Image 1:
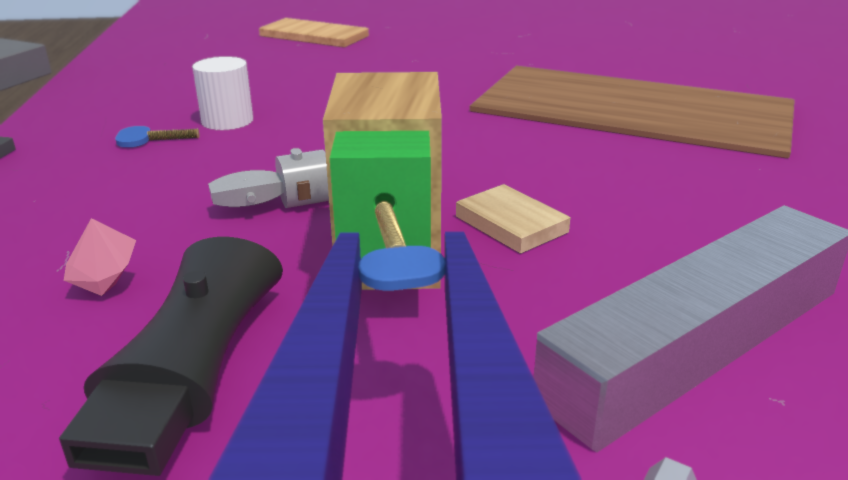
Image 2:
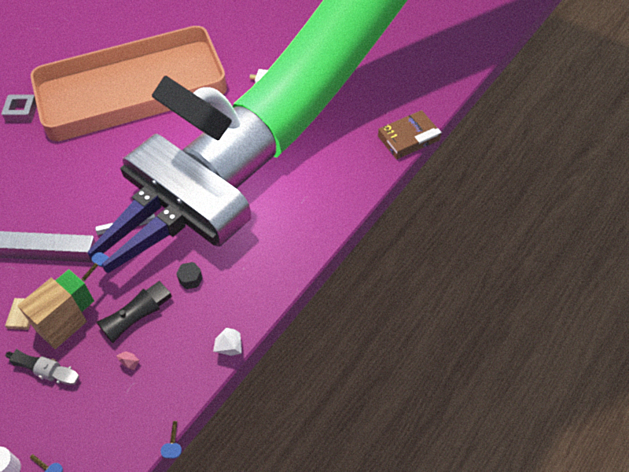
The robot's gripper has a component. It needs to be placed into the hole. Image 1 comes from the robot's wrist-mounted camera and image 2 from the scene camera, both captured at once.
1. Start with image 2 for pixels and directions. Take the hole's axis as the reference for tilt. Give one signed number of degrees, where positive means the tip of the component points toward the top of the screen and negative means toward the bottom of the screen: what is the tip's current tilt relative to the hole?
-9

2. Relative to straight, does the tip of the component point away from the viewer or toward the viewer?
toward

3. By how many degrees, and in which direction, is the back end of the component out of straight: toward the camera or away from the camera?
6°, away from the camera

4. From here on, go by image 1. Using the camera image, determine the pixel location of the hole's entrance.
(384, 203)

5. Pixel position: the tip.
(383, 209)

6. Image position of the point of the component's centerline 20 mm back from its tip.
(398, 255)

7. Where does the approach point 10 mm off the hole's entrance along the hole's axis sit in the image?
(383, 224)

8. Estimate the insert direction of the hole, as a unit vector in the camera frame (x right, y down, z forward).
[-0.01, -0.49, 0.87]

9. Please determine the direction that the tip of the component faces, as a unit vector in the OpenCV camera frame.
[-0.19, -0.48, 0.86]

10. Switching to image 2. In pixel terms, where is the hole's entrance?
(79, 282)

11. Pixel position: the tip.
(82, 279)

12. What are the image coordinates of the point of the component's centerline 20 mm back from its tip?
(97, 263)

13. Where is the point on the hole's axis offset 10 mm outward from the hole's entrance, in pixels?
(88, 274)

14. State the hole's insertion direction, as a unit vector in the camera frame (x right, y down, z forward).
[-0.65, 0.63, -0.42]

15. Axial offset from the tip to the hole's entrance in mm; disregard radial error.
3.1 mm

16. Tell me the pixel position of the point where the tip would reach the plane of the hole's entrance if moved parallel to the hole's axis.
(80, 282)

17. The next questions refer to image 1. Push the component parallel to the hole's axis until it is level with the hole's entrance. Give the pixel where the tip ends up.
(384, 203)

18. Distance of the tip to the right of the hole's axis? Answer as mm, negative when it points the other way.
-0.2

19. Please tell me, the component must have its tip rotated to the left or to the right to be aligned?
To the right.
